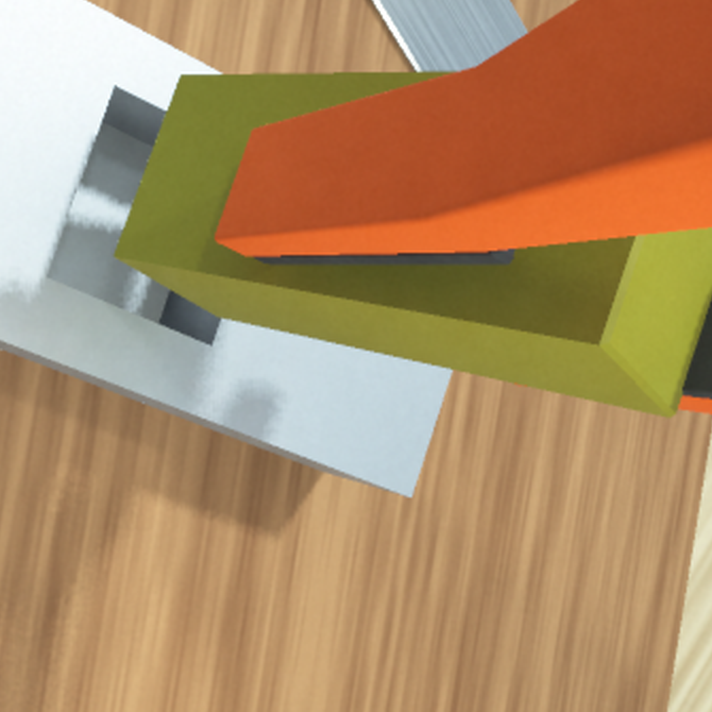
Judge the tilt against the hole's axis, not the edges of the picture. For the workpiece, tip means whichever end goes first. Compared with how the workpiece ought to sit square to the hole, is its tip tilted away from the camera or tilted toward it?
Toward it
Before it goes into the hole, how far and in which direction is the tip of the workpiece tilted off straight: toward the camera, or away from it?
18° toward the camera
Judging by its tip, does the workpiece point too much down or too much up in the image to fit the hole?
up
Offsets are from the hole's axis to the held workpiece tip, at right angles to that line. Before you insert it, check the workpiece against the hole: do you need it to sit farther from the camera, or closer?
Closer
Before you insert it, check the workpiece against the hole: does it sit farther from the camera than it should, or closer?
Farther
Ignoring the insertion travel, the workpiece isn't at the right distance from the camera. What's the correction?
Bring it closer to the camera.
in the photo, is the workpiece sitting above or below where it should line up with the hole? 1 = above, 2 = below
1
